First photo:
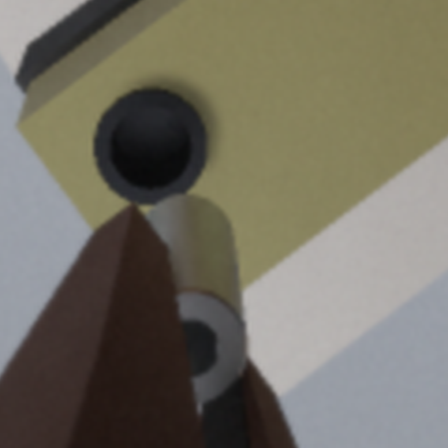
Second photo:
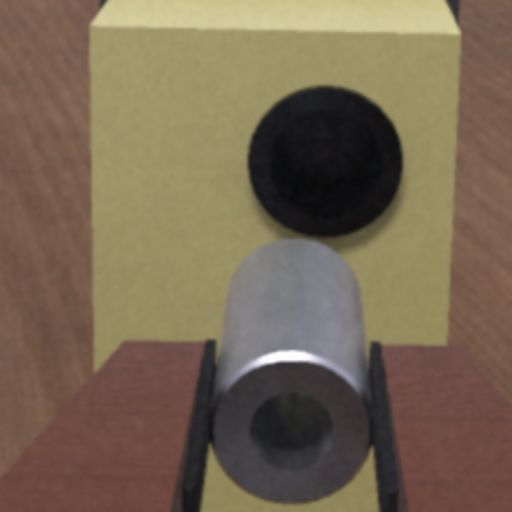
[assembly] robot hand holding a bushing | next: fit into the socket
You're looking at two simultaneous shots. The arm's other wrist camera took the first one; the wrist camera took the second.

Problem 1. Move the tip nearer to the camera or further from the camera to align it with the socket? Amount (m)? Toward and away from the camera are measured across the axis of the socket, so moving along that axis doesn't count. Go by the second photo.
0.0032 m nearer
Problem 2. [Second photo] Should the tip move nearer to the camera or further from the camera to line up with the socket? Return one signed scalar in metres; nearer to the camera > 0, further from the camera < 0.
0.0032
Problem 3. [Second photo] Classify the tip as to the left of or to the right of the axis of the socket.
left
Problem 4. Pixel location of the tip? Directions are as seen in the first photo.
[186, 243]
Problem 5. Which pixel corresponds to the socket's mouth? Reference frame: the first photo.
[150, 148]
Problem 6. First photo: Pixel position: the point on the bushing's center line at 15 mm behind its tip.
[188, 301]
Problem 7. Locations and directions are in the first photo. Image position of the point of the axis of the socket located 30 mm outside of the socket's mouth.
[149, 234]
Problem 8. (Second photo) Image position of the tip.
[294, 302]
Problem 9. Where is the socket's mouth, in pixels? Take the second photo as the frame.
[325, 164]
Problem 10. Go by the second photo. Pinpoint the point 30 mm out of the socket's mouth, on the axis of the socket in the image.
[328, 261]
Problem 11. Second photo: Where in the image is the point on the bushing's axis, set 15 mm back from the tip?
[292, 374]
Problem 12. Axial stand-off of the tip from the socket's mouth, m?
0.0315 m
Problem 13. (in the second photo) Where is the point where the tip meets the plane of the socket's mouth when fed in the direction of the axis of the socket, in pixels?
[297, 193]
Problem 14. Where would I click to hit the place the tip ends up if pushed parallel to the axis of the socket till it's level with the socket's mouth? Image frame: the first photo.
[181, 150]
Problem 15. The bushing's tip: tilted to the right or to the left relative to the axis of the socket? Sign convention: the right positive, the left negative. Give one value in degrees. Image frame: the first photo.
0
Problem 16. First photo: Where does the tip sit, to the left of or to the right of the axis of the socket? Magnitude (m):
0.0044 m right
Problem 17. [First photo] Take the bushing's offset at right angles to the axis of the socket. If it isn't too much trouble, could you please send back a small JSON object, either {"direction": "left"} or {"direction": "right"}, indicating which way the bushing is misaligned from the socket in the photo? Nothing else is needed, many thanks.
{"direction": "right"}
